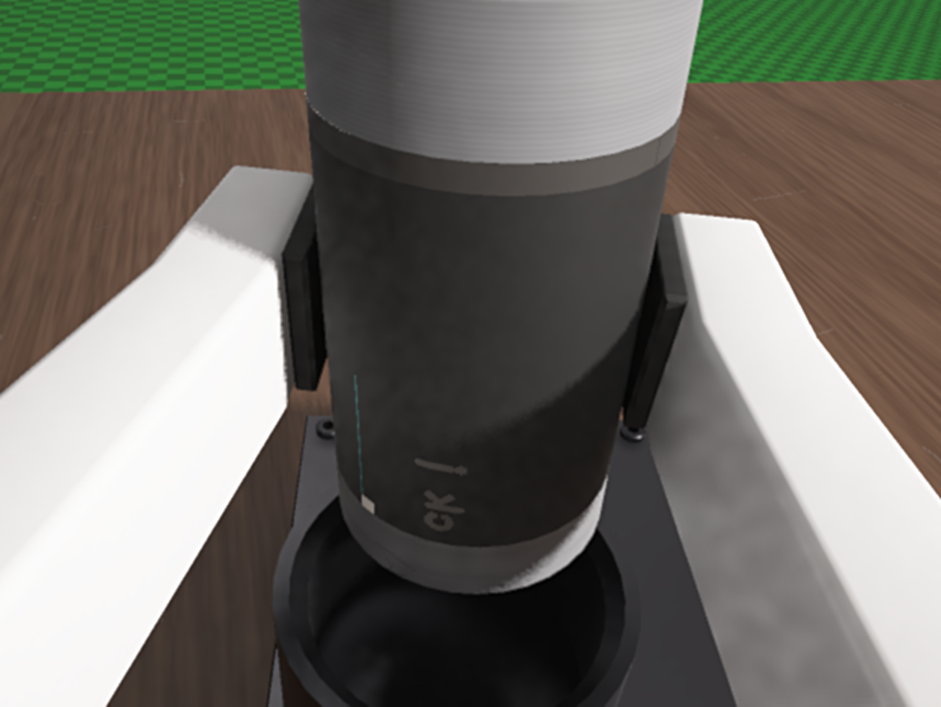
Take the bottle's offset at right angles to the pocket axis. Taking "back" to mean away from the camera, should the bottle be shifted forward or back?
forward
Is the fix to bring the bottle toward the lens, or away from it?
Toward the lens, 10.0 mm.
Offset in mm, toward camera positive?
-10.0 mm
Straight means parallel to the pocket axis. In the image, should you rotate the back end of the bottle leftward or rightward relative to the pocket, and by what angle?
Rightward, 2.4°
